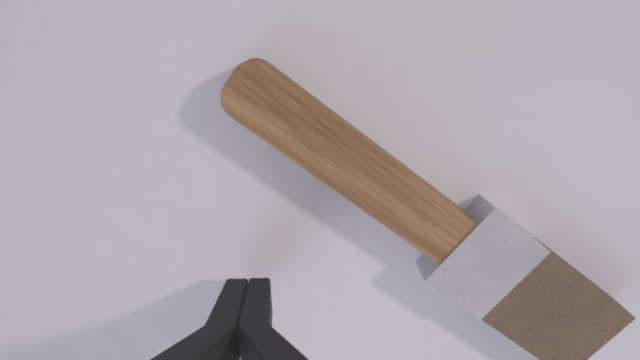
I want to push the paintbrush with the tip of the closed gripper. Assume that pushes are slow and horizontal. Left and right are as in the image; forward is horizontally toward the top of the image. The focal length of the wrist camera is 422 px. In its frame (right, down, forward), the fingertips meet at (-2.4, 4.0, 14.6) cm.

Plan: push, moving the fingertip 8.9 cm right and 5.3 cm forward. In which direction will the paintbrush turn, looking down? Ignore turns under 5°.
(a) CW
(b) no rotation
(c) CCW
a

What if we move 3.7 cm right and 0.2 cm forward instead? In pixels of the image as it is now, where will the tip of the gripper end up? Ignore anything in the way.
(355, 288)
